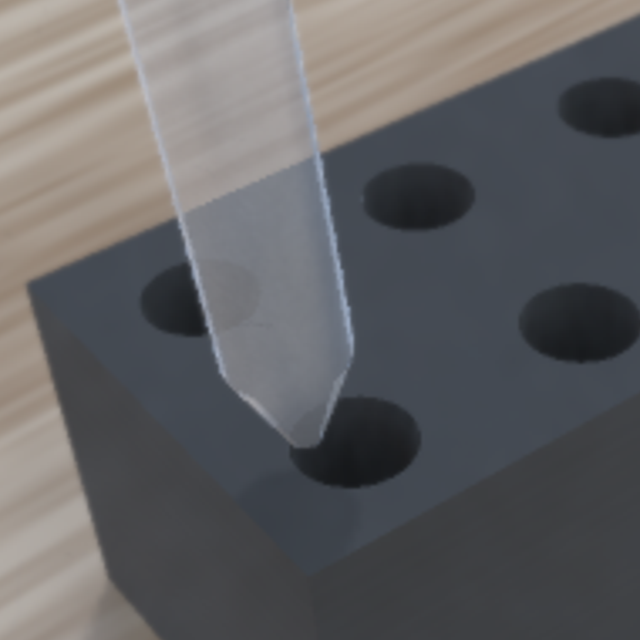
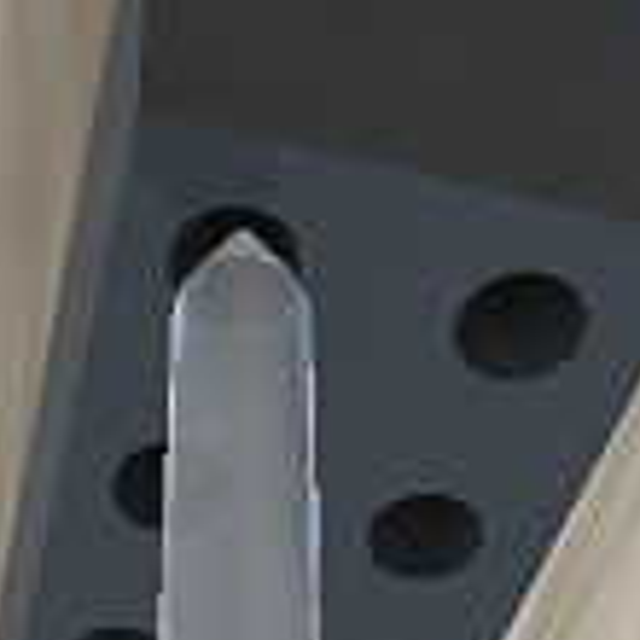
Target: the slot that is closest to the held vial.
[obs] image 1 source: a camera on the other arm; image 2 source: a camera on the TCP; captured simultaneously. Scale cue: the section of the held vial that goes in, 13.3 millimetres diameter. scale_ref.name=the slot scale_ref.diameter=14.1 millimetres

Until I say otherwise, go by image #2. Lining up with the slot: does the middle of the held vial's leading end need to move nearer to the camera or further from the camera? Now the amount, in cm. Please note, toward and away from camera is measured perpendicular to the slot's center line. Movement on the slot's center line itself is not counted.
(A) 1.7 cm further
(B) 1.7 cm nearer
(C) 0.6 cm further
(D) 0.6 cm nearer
C
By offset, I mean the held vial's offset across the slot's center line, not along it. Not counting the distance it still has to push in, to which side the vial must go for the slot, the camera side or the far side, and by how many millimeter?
To the far side, 6 mm.
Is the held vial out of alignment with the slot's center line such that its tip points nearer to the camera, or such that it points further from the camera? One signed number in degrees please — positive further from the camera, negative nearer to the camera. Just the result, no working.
5
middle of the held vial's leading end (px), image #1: x=305, y=436
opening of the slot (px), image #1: x=354, y=441
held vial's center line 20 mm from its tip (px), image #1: x=272, y=289
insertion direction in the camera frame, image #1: [0.01, 0.66, 0.75]
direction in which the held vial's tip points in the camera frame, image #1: [0.07, 0.61, 0.79]
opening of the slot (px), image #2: x=235, y=267
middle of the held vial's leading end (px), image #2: x=242, y=245
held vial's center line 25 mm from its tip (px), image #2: x=241, y=405
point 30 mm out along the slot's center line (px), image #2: x=232, y=476
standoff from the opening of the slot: 0.5 cm
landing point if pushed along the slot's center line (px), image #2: x=243, y=215
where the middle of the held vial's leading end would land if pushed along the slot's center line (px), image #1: x=310, y=469
